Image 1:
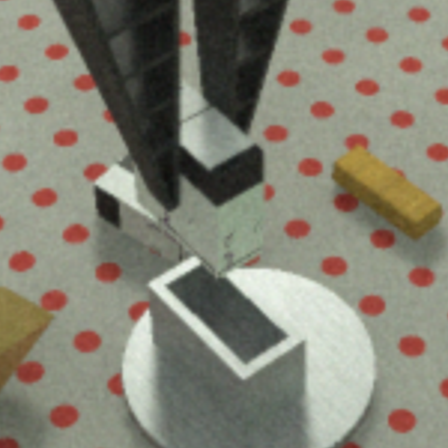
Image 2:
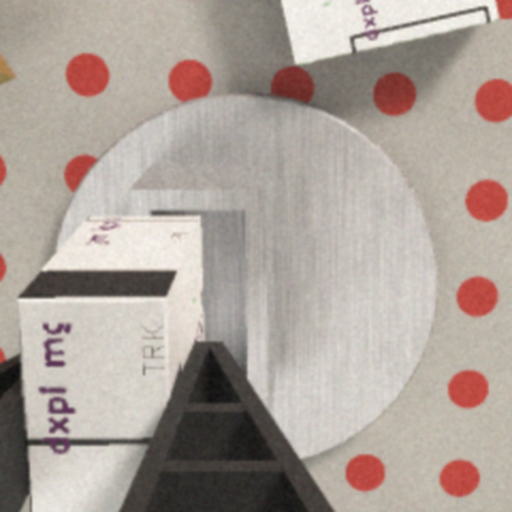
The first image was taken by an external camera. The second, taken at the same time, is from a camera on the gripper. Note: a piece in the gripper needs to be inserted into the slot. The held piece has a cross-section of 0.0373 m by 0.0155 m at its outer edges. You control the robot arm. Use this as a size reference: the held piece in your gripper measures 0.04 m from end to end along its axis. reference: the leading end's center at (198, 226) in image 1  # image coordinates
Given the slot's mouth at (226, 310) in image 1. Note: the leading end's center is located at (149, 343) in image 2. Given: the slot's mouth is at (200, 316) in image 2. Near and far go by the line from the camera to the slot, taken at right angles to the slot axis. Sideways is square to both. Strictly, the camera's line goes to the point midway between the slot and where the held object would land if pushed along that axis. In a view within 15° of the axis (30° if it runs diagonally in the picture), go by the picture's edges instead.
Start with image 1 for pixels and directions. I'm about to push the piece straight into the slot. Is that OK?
Not yet. Shift the piece 7 mm to the right and 3 mm toward the viewer. Then slide it straight in.
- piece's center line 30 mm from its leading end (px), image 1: (196, 150)
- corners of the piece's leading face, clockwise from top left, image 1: (135, 201), (180, 176), (263, 253), (218, 280)
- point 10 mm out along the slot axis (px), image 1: (225, 288)
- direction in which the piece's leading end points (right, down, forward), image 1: [-0.04, 0.70, 0.72]
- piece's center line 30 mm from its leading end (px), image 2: (114, 429)
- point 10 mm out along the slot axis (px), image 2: (193, 335)
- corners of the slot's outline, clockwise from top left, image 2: (150, 210), (245, 210), (248, 419), (157, 419)
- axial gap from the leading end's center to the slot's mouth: 33 mm
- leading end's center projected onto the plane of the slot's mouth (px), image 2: (179, 280)
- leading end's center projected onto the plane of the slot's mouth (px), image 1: (202, 303)
